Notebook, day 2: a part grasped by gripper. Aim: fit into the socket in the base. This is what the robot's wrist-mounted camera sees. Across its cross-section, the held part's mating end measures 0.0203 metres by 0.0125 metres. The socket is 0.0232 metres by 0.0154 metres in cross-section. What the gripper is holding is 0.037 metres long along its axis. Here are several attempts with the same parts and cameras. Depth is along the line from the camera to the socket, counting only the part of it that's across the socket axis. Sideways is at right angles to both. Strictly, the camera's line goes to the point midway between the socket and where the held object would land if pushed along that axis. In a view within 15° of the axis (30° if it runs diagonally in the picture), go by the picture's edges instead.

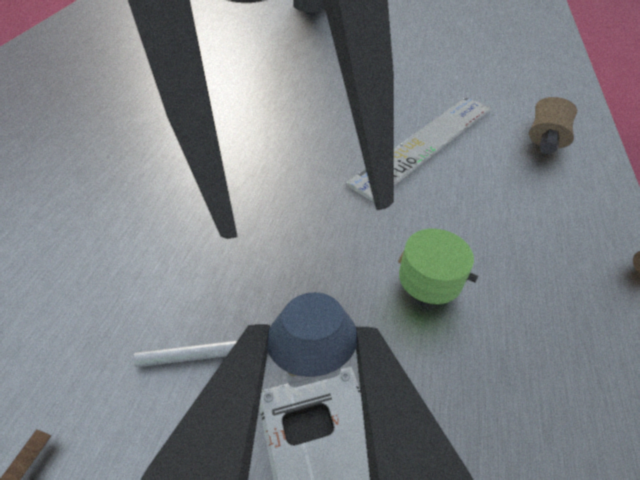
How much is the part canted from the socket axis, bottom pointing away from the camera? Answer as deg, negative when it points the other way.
0
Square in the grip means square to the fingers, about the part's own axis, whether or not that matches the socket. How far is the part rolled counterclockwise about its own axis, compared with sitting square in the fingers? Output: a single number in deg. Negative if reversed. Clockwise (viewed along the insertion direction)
17
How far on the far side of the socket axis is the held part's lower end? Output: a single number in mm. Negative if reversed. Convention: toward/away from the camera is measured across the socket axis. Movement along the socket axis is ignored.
0
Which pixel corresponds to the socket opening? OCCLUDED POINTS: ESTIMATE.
(307, 423)
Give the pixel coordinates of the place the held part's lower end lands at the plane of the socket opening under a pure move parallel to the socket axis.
(310, 423)
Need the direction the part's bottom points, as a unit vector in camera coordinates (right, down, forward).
[-0.02, 0.67, 0.74]

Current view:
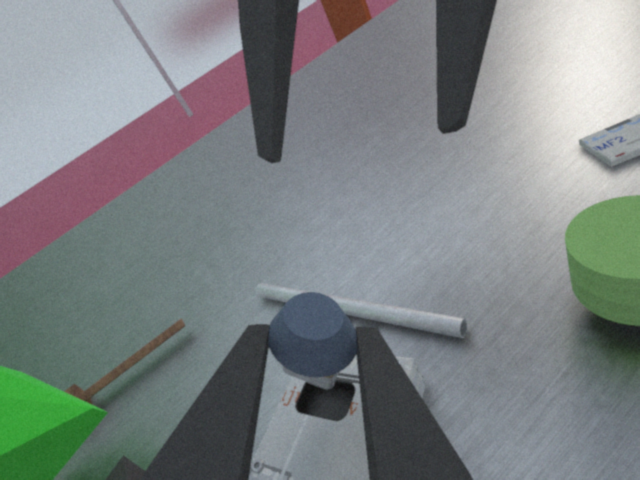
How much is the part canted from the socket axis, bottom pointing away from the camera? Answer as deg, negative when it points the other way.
23
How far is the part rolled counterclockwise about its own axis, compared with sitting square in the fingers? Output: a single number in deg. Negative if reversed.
-21
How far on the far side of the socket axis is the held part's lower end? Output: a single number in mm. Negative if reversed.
3
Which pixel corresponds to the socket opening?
(324, 397)
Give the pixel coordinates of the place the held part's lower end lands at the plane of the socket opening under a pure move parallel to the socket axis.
(326, 387)
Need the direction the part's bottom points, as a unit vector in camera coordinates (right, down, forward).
[-0.02, 0.67, 0.74]

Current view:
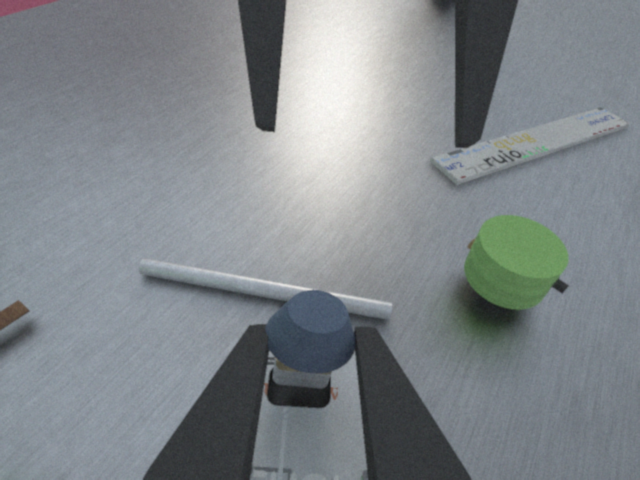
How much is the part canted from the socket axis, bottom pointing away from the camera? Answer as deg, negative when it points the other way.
-4
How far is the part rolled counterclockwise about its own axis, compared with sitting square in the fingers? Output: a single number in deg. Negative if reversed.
1
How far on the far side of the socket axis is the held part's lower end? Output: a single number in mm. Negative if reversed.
3
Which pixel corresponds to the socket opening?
(299, 386)
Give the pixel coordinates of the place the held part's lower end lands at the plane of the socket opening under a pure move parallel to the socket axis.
(299, 379)
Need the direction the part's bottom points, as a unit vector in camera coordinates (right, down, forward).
[-0.18, 0.73, 0.66]

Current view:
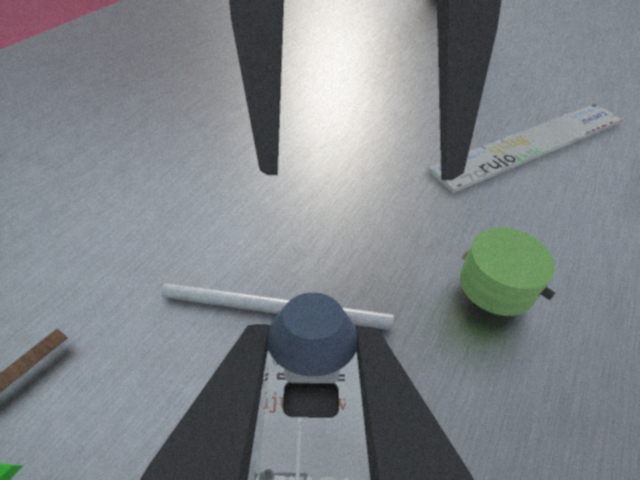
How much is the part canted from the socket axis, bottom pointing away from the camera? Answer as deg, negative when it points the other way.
0
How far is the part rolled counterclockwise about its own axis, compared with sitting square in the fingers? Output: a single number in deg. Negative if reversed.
0
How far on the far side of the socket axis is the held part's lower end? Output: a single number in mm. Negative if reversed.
0
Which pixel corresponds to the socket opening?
(311, 398)
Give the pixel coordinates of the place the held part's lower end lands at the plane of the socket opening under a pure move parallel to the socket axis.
(311, 398)
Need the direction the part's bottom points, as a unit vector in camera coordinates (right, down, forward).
[-0.02, 0.67, 0.74]

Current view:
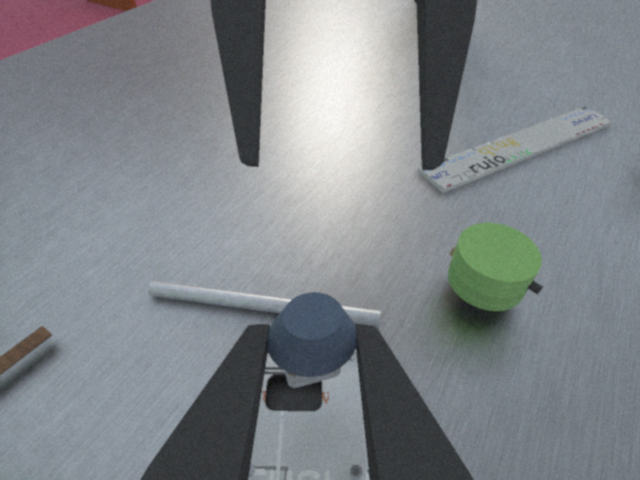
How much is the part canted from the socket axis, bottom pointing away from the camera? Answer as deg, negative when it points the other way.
2
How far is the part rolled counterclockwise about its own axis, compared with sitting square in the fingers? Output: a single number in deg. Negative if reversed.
17
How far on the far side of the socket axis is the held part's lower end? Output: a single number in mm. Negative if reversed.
-2
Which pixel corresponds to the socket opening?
(294, 392)
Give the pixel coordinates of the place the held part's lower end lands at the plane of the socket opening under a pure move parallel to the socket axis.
(311, 396)
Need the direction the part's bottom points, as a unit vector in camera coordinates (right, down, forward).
[-0.02, 0.67, 0.74]

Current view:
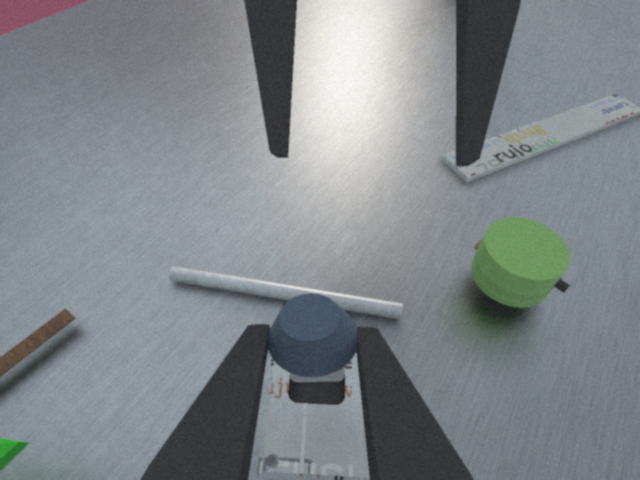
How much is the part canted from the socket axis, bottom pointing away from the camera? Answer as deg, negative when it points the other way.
0
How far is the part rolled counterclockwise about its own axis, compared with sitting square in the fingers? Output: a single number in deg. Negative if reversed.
0
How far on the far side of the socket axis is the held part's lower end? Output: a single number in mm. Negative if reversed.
-3
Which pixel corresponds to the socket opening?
(317, 384)
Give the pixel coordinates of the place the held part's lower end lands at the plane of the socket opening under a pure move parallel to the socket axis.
(316, 390)
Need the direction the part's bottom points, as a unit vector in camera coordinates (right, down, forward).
[0.07, 0.66, 0.75]

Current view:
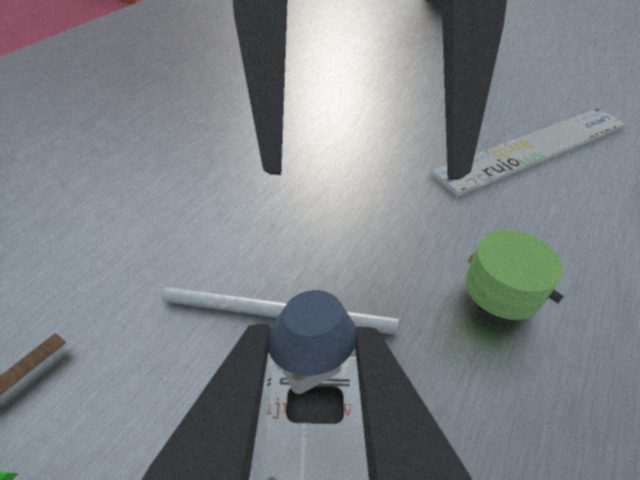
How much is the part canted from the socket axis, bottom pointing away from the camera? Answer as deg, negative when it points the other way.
-2
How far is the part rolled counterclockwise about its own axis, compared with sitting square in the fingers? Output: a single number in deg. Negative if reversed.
31
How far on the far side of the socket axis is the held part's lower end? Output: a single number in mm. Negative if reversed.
2
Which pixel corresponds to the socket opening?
(315, 404)
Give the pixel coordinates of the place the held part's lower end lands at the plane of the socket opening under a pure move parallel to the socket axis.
(311, 399)
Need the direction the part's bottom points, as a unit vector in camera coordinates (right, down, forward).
[-0.01, 0.72, 0.69]

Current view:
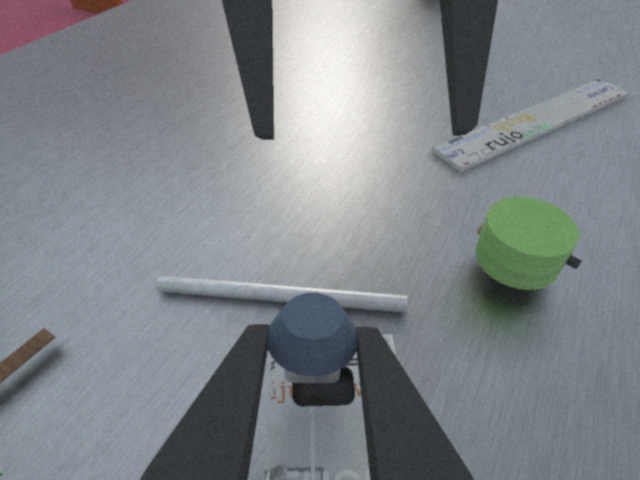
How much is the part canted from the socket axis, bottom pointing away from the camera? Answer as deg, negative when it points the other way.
2
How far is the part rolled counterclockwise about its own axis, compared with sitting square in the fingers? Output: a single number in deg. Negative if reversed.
1
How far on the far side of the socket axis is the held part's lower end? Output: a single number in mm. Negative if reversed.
4
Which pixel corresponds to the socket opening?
(323, 385)
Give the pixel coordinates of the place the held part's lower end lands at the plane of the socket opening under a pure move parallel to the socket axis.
(312, 377)
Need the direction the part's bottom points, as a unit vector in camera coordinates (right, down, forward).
[-0.02, 0.67, 0.74]
